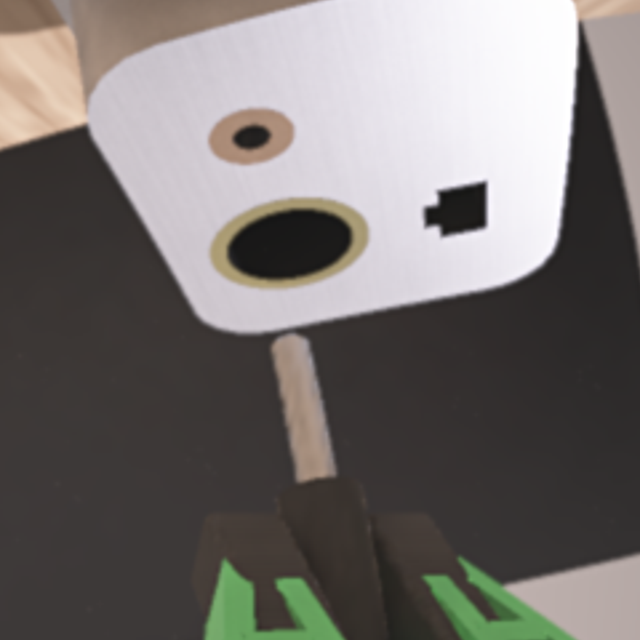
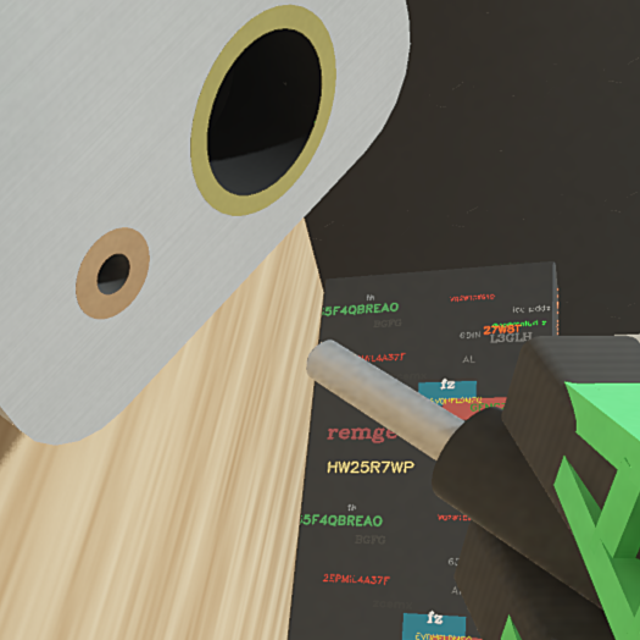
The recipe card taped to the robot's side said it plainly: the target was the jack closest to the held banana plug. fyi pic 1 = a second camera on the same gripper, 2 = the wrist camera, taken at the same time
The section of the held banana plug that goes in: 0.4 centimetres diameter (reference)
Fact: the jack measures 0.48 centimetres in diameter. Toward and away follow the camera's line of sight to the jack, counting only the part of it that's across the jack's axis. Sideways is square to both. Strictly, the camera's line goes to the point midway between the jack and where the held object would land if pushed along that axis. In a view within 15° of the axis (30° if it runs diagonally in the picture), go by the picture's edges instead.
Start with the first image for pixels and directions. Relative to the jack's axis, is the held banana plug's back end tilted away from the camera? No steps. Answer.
no
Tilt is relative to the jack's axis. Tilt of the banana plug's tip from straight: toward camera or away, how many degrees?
Away, 5°
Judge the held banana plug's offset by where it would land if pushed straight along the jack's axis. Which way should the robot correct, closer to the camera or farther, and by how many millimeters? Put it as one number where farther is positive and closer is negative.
-3.3 mm
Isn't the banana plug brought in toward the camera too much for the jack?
No
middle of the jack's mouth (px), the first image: x=251, y=137
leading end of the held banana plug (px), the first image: x=288, y=342
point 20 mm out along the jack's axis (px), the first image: x=284, y=279
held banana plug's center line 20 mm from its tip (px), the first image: x=322, y=514
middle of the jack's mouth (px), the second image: x=113, y=274
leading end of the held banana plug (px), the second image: x=317, y=356
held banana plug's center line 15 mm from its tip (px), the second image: x=441, y=435
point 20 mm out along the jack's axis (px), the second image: x=247, y=349
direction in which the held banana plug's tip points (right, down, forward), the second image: [-0.55, -0.50, 0.67]
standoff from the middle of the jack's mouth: 25.7 mm
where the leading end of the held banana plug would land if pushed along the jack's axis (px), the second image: x=136, y=259
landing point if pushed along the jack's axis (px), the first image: x=248, y=155
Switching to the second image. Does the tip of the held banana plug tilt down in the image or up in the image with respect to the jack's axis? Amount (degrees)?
4 degrees up
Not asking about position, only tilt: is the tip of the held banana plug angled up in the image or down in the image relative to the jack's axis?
up
